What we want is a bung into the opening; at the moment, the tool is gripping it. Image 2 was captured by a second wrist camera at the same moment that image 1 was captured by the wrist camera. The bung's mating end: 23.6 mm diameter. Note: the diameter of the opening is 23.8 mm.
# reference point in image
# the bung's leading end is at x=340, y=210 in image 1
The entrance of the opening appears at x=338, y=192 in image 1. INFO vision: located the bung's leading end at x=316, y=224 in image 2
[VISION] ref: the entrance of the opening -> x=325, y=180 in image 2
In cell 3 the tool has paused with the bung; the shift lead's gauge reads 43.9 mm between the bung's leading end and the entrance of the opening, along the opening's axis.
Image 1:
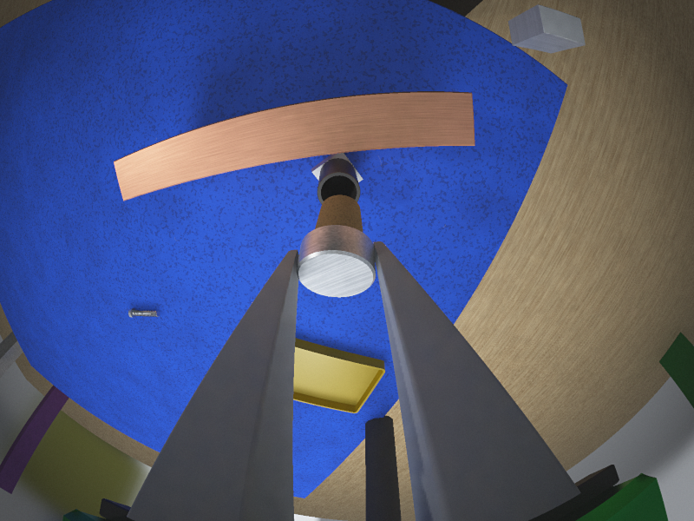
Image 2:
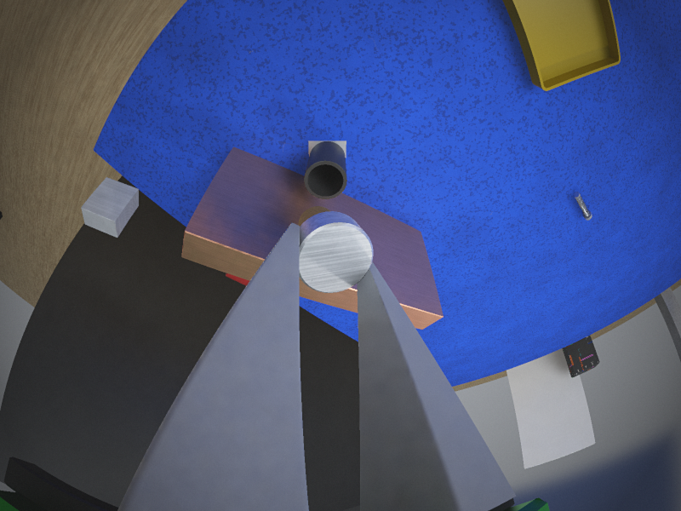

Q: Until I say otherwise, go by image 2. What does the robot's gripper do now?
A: Swing the bung's back end 13° left and 14° away from the camera, pivoting on its tip. Shift the bung 2.8 mm right and 4.9 mm toward the camera. Then push it straight in.
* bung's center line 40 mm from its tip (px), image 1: x=335, y=274
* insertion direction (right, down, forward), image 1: [-0.05, -0.54, 0.84]
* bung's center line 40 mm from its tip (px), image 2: x=335, y=259
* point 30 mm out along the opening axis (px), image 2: x=323, y=203
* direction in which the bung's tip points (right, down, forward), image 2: [-0.27, -0.46, 0.85]
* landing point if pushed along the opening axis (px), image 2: x=320, y=187
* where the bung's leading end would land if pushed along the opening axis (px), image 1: x=338, y=184
